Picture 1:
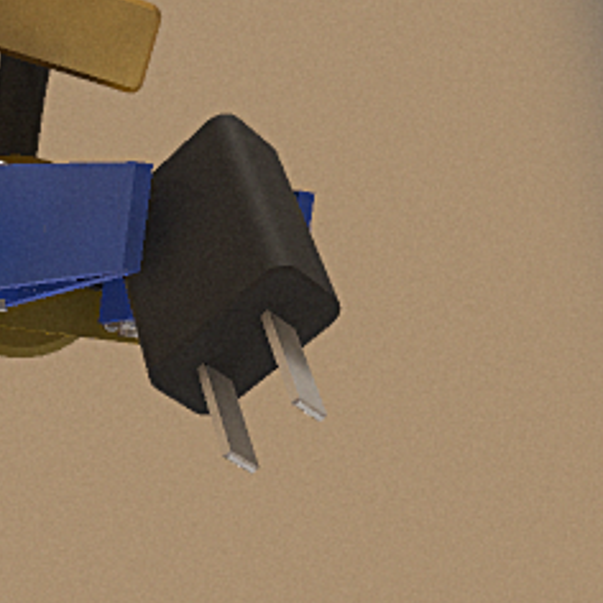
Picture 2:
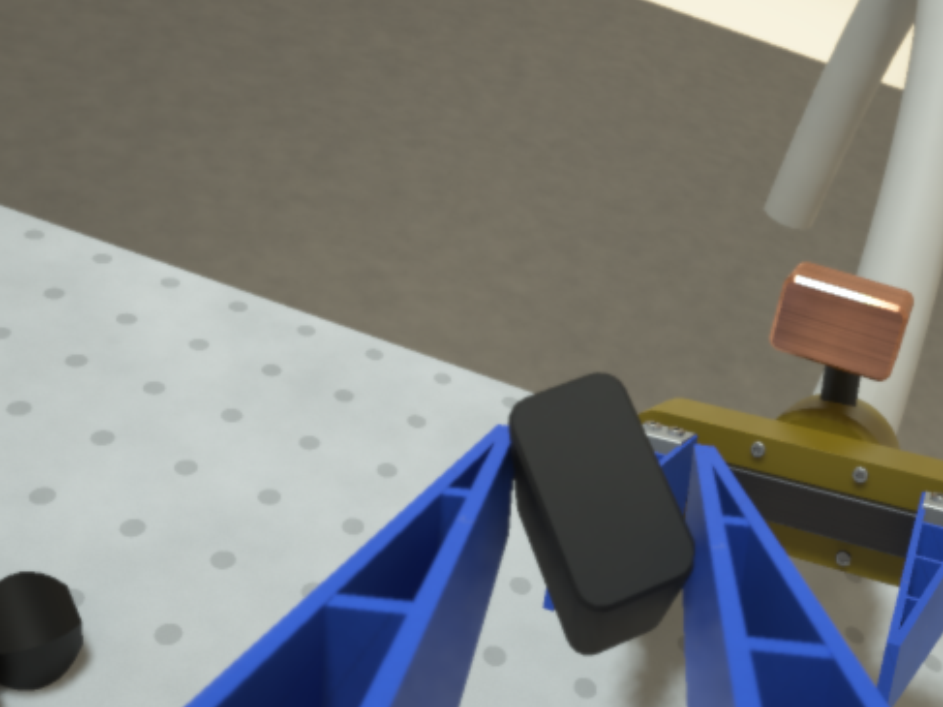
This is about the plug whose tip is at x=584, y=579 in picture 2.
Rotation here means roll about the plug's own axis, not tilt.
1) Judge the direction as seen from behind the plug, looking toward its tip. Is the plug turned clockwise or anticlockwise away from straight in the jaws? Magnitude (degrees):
28° anticlockwise

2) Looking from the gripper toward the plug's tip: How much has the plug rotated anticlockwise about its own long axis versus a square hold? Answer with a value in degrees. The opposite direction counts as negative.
28

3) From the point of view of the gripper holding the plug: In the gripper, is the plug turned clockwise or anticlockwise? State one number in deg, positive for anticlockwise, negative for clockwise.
28
